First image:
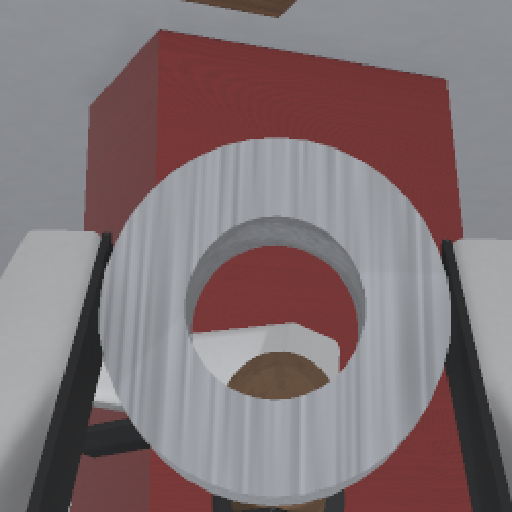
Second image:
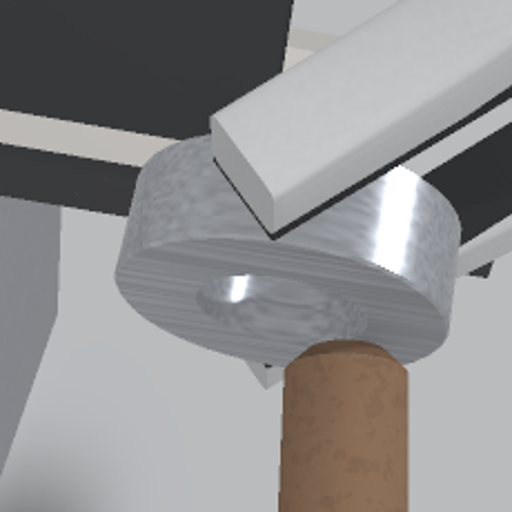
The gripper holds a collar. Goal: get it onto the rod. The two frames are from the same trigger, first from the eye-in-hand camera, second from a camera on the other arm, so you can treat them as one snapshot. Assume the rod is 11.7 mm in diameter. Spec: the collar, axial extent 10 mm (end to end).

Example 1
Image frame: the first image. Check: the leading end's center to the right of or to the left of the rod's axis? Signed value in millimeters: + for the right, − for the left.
-0.5
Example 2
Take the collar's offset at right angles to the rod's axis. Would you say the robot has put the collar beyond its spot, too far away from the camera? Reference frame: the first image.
Yes
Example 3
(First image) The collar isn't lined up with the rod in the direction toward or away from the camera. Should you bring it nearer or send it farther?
Nearer
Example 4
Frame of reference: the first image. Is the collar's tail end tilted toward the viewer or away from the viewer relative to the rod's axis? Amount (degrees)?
Toward, 7°
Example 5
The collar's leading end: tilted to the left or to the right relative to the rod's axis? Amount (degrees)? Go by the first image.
0°
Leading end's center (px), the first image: (275, 328)
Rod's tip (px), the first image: (279, 404)
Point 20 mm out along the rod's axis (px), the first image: (280, 337)
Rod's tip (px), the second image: (346, 353)
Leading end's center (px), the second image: (281, 311)
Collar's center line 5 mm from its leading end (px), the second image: (290, 264)
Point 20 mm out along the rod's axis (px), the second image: (350, 164)
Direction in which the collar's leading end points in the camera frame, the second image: [-0.14, 0.89, -0.44]
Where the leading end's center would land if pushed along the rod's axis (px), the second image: (279, 348)
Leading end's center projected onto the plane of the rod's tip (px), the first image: (275, 340)
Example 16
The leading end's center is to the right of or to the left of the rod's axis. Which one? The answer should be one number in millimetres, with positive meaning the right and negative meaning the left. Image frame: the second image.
-6.3
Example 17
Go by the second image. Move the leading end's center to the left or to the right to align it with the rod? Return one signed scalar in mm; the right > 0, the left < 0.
6.3
